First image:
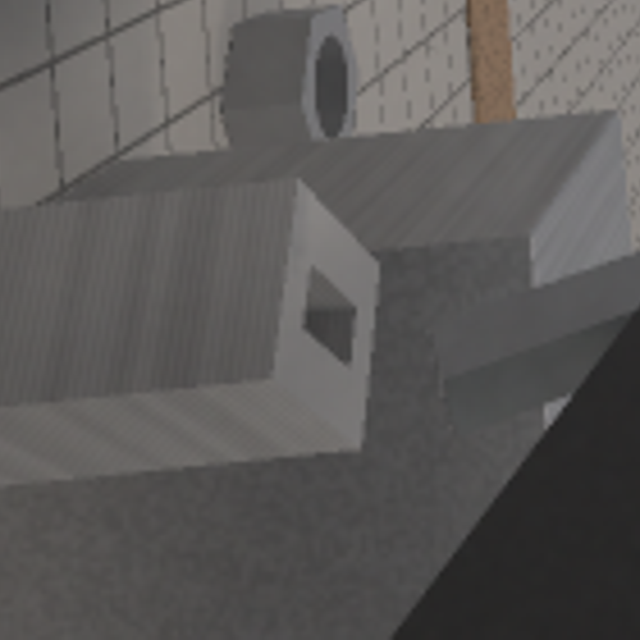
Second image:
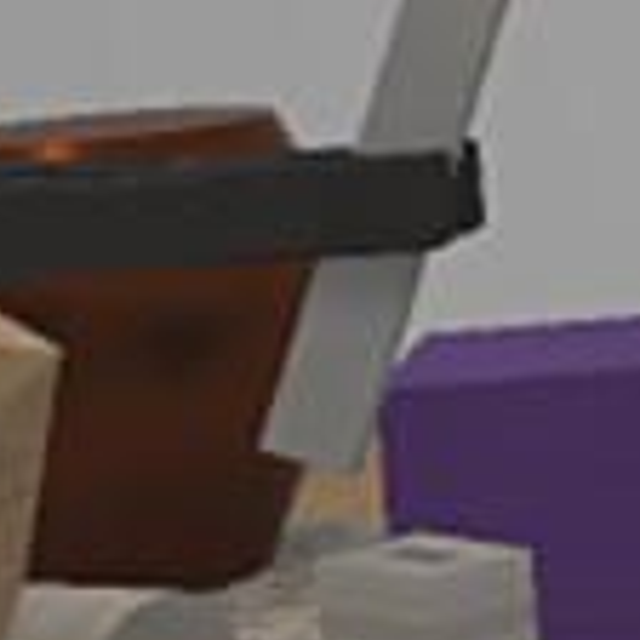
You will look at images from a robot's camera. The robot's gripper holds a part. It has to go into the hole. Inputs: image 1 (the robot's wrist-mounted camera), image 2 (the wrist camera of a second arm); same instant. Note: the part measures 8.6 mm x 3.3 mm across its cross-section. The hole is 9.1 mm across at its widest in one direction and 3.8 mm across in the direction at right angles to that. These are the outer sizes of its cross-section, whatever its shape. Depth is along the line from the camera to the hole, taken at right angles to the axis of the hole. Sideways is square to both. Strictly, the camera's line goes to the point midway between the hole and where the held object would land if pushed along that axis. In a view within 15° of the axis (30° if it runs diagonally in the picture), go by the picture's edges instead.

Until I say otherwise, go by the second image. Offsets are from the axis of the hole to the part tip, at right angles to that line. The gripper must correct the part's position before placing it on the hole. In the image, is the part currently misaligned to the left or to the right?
To the left

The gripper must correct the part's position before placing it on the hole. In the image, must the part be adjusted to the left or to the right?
To the right

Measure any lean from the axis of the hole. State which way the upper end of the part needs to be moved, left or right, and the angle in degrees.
Left, 22 degrees

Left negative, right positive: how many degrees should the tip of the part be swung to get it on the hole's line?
22°

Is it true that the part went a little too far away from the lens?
Yes

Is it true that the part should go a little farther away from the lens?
No
